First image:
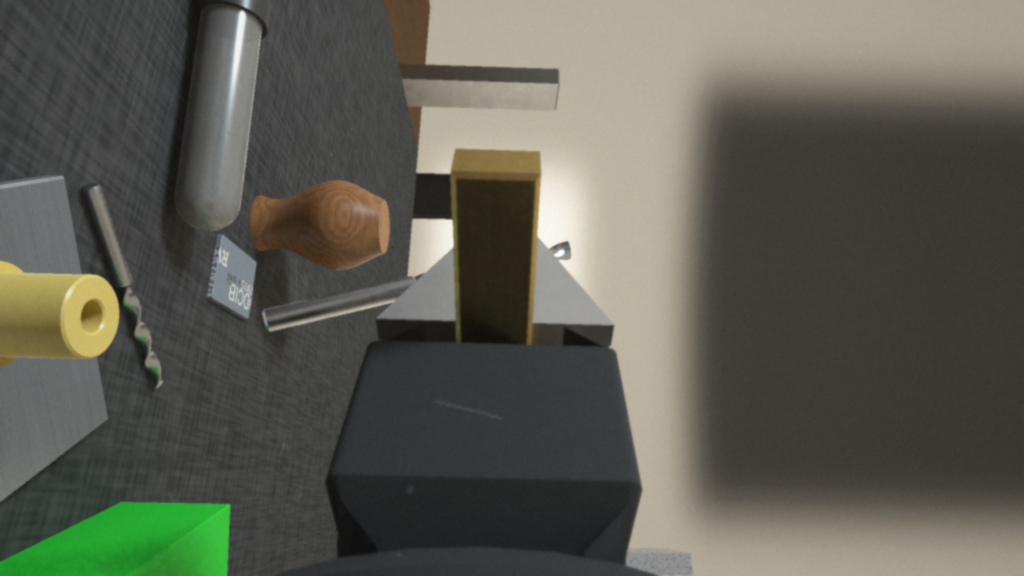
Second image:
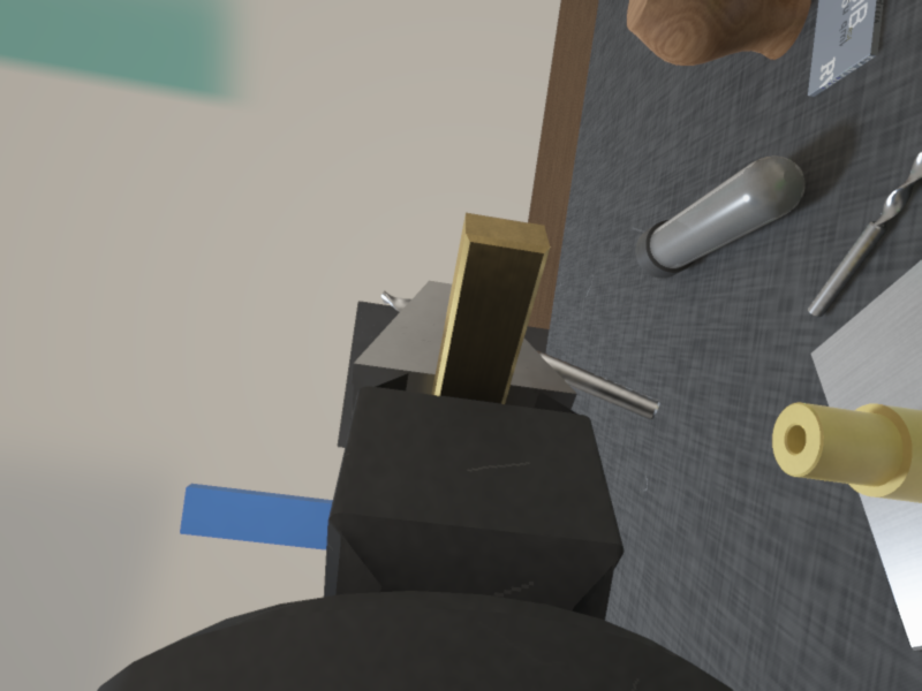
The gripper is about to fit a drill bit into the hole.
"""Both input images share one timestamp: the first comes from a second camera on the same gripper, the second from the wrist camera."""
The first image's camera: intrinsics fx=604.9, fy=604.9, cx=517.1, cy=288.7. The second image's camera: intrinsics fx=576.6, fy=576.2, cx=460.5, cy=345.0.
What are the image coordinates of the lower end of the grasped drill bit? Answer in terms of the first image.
x=264, y=321
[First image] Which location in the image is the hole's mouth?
x=93, y=316
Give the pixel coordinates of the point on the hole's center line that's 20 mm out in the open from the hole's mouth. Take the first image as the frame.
x=208, y=319
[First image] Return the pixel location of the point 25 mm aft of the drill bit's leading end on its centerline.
x=399, y=289
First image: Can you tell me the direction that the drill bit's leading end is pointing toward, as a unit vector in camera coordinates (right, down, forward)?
[-0.90, 0.23, -0.36]
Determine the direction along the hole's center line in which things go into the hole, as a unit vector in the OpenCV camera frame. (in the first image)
[-1.00, -0.03, -0.02]
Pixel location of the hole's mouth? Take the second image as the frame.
x=794, y=439
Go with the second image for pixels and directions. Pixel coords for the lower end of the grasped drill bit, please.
x=656, y=410
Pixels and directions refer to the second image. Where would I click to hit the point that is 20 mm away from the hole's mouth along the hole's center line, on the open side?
x=700, y=425
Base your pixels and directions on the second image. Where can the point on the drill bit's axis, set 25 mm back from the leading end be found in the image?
x=539, y=361
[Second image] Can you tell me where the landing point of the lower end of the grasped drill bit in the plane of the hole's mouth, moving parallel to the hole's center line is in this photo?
x=794, y=430
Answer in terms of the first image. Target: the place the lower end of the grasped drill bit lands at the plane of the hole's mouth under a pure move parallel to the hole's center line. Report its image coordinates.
x=100, y=317
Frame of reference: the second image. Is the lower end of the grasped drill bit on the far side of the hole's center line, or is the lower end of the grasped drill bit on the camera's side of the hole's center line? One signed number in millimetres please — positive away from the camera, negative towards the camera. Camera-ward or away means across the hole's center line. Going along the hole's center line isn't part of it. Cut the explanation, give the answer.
0.3
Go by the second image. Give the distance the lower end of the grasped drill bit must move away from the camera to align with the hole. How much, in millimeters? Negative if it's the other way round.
-0.3
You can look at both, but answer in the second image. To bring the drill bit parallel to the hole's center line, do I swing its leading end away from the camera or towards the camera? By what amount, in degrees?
20° away
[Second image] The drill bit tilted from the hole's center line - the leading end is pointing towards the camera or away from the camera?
towards
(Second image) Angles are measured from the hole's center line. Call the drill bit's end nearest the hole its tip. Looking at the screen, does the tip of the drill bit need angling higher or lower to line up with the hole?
Higher
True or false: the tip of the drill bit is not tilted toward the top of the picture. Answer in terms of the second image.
True
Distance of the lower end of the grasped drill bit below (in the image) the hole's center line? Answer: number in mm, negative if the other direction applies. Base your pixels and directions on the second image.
-1.7
